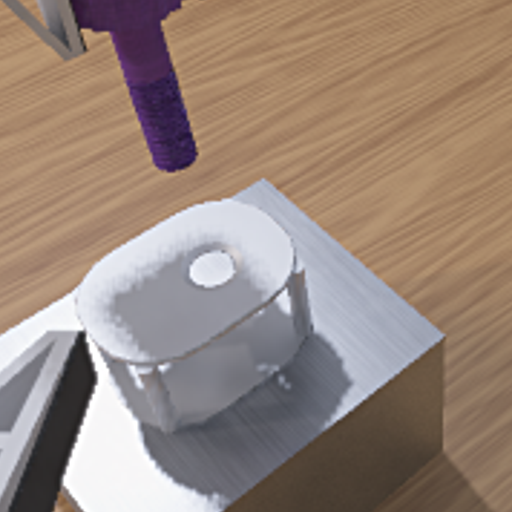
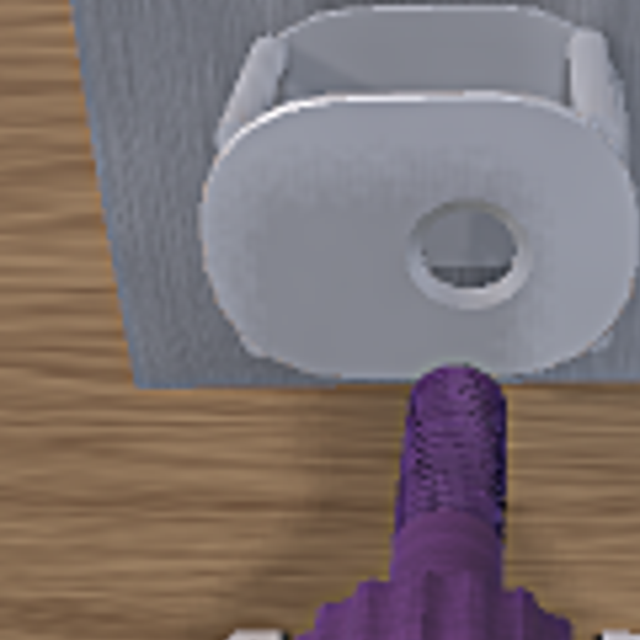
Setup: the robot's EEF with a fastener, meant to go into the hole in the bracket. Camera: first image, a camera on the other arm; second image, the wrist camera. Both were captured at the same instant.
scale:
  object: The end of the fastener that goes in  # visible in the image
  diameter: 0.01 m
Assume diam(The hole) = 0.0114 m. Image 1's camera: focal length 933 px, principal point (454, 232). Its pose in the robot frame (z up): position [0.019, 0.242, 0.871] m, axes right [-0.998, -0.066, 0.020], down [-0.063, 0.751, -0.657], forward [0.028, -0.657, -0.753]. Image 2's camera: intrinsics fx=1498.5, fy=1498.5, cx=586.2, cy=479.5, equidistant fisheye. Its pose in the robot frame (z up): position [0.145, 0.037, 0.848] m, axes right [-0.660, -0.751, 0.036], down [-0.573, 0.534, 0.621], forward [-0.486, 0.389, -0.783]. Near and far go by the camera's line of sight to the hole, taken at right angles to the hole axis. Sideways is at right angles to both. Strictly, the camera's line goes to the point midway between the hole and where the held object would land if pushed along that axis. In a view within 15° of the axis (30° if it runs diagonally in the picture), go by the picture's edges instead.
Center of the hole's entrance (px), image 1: (212, 265)
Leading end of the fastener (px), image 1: (175, 157)
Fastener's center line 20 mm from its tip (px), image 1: (153, 84)
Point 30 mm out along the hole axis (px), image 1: (188, 179)
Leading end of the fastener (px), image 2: (456, 404)
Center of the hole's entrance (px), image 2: (469, 255)
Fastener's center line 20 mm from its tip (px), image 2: (449, 527)
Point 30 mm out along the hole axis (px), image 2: (460, 400)
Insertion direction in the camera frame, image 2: [-0.04, -0.62, 0.78]
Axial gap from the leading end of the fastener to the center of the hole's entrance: 34.8 mm
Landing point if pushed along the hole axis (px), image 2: (467, 234)
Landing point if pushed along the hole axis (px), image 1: (204, 259)
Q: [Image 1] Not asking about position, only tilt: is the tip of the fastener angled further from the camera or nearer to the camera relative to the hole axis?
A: Nearer
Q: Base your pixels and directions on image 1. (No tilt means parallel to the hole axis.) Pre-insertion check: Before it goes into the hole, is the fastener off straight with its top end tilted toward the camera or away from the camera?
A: Its top end is tilted 3° away from the camera.
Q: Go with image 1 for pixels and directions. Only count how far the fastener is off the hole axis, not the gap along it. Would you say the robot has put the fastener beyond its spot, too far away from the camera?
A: Yes
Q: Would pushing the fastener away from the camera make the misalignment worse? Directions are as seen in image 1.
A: Yes
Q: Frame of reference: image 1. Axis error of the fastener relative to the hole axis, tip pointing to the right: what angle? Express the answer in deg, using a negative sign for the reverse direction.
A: 1
